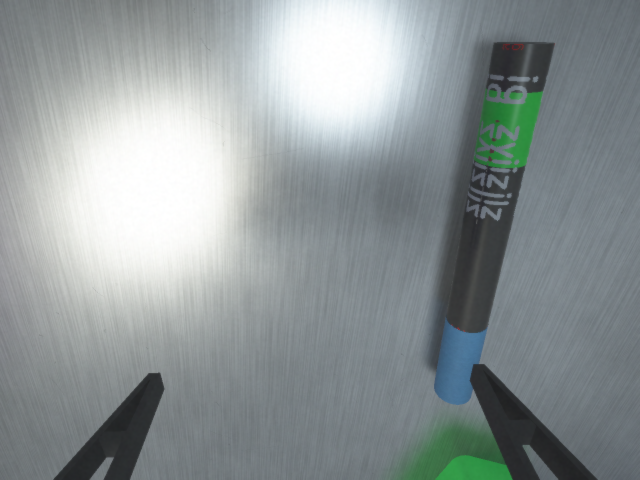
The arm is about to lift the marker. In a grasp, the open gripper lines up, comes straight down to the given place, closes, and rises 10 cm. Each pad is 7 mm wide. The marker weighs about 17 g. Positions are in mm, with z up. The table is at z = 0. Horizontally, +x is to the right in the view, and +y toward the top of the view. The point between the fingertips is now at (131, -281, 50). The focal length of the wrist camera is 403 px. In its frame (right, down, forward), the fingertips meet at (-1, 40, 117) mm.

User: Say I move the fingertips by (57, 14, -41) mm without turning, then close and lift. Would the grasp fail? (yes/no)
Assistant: no

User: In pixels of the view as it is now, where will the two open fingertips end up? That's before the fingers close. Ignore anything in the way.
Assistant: (347, 262) and (590, 256)

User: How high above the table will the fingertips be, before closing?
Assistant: 9 mm
